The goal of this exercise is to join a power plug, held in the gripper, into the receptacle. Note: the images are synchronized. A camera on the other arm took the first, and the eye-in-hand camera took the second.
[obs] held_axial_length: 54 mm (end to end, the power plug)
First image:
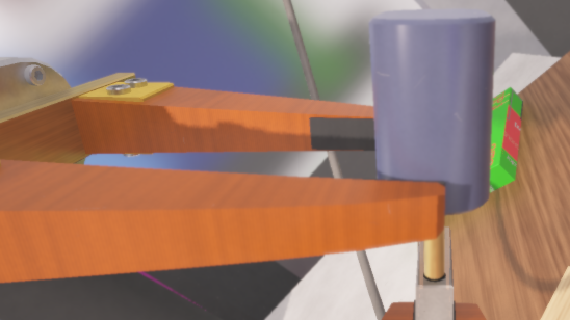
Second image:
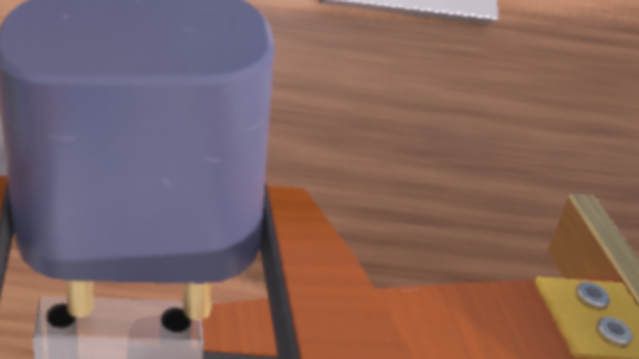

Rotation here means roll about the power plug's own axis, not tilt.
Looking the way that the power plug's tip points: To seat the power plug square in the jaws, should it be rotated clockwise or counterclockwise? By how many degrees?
0°
